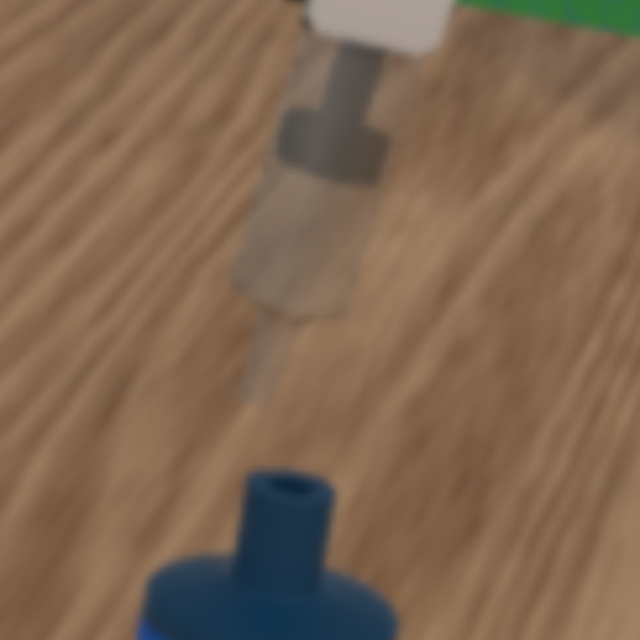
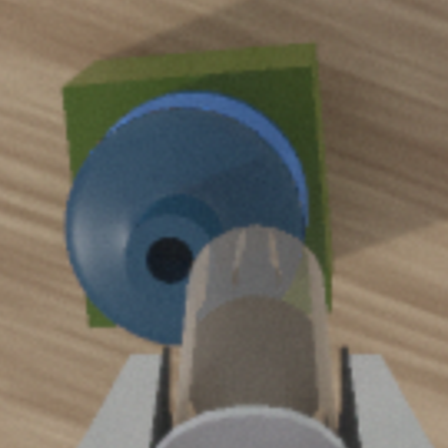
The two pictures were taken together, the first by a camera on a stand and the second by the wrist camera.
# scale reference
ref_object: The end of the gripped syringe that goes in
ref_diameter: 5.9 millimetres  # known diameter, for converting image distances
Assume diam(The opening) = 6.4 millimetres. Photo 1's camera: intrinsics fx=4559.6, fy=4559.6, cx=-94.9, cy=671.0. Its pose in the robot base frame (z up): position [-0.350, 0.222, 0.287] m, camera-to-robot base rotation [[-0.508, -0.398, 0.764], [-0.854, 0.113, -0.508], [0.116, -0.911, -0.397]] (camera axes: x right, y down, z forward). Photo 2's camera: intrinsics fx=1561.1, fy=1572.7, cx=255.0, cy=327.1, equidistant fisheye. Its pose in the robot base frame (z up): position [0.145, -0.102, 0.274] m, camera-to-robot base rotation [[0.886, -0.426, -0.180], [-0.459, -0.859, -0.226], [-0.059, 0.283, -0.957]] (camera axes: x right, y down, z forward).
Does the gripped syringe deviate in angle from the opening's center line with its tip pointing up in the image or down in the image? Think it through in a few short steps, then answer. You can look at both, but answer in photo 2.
Tip at (256, 241)
30 mm back along its center line: (256, 343)
If it were straight, that would be at (240, 305)
The difference has a component of 38.5 px down in the image
At about 8.8 px/mm, that's 38.5 / 8.8 = 4.4 mm
Its tail end leans asin(4.4 / 30) = 8° that way, so its tip points up in the image
=> Up
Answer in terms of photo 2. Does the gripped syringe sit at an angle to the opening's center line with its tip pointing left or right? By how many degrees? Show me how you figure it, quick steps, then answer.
Tip at (256, 241)
30 mm back along its center line: (256, 343)
If it were straight, that would be at (240, 305)
The difference has a component of 15.3 px right
At about 9.09 px/mm, that's 15.3 / 9.09 = 1.7 mm
Its tail end leans asin(1.7 / 30) = 3° that way, so its tip points left
=> Left, 3 deg
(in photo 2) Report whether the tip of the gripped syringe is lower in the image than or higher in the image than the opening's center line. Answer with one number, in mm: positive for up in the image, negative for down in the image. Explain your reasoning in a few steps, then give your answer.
Tip at (256, 241), opening at (169, 260)
Gap along the axis ≈ 7.2 mm
Pushed straight in, it lands at (259, 229)
Its miss has a component of 32.1 px up in the image
Scale that way ≈ 7.37 px/mm
Offset = 32.1 / 7.37 = 4.4 mm
=> 4.4
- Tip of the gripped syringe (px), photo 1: (255, 401)
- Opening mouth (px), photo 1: (291, 486)
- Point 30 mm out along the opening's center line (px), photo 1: (325, 274)
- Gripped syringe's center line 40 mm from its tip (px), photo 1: (340, 122)
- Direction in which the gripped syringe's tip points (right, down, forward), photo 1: [-0.26, 0.91, 0.33]
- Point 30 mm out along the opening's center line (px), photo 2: (140, 323)
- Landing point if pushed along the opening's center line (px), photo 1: (247, 450)
